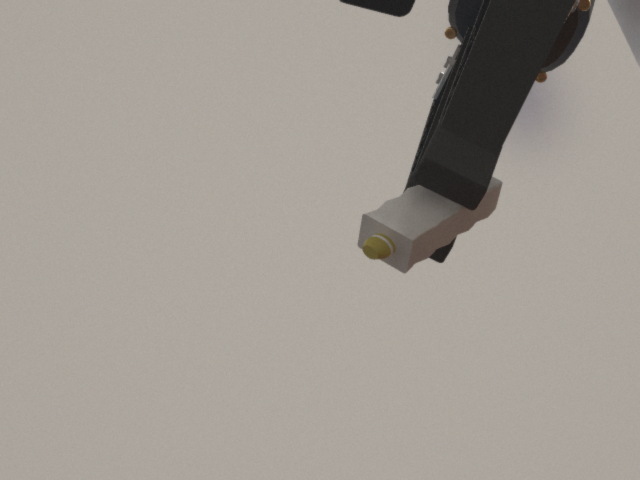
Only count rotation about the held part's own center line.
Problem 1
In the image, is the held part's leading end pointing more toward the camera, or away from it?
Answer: Toward
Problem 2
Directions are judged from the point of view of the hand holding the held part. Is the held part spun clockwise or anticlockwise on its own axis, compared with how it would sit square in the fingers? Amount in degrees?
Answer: Clockwise, 16°
